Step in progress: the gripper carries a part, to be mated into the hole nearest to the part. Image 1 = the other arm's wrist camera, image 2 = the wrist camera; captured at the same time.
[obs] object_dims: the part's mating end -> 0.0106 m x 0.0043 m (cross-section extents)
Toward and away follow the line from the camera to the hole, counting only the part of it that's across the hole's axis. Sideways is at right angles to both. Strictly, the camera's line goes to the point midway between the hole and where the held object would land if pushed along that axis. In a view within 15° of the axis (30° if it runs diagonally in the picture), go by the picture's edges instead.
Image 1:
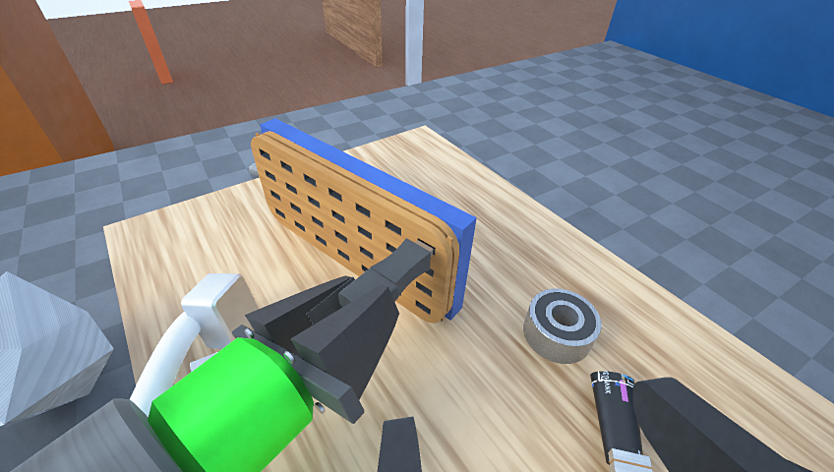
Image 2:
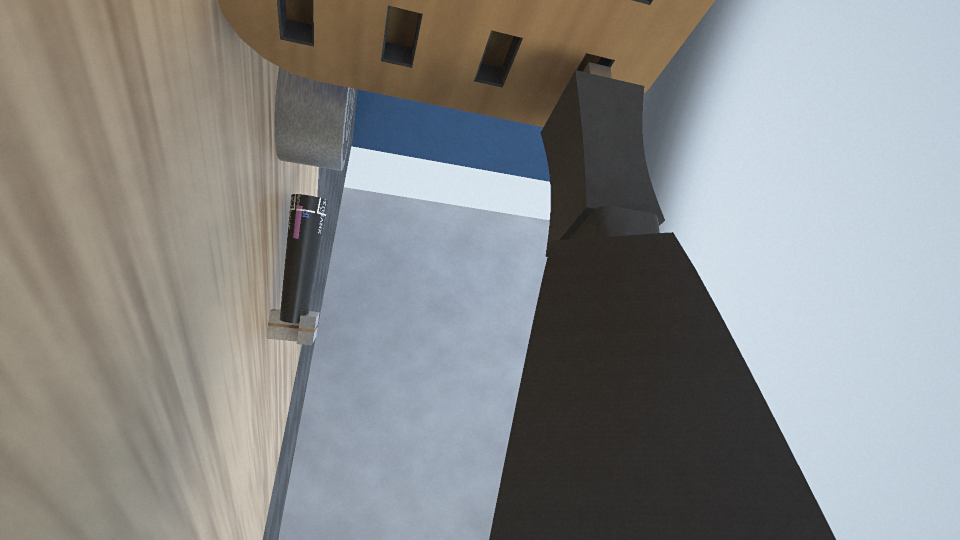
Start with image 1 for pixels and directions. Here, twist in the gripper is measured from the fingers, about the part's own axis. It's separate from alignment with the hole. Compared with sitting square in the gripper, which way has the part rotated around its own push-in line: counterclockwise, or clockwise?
It has rotated clockwise, by 25 degrees.

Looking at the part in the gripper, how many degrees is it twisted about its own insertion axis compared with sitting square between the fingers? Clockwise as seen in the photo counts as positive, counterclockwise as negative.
25°
